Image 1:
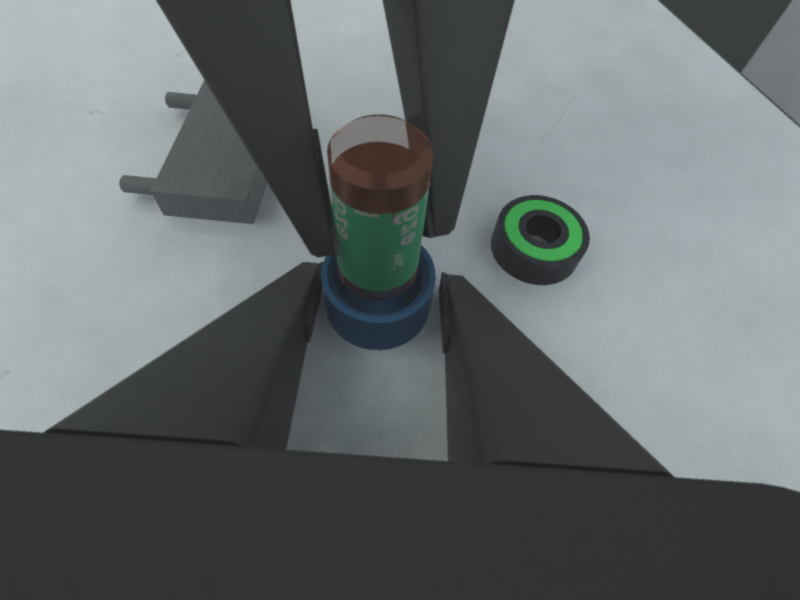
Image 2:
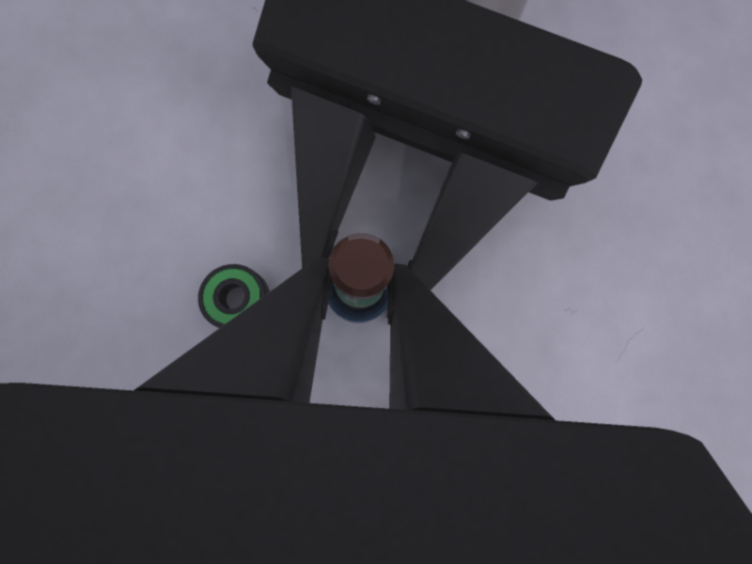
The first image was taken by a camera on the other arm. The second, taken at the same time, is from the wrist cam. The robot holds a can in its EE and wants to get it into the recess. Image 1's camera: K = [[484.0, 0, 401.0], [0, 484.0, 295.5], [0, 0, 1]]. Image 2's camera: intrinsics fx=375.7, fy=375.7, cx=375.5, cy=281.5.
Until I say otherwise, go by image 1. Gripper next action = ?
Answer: It's lined up and straight, so guide it straight in.
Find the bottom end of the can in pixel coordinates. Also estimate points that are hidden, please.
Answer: [377, 271]
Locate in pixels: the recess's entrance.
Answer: [378, 272]
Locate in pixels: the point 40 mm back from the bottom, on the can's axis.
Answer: [380, 153]
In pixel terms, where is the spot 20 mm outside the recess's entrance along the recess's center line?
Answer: [380, 223]
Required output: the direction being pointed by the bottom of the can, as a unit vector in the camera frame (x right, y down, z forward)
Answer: [-0.05, 0.53, 0.85]
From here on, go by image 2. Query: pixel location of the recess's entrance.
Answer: [359, 284]
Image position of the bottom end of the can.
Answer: [359, 284]
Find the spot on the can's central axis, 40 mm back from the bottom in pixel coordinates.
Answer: [361, 264]
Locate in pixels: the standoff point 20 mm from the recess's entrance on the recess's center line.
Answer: [359, 276]
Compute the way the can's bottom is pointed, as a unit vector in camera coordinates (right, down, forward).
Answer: [-0.05, 0.16, 0.99]
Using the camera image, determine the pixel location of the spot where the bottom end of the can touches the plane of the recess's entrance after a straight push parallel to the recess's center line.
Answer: [359, 284]
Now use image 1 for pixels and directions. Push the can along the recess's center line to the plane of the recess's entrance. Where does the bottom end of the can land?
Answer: [377, 272]
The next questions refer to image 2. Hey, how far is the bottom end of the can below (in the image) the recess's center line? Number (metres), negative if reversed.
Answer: 0.0000
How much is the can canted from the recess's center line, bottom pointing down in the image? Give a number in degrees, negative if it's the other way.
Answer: 0
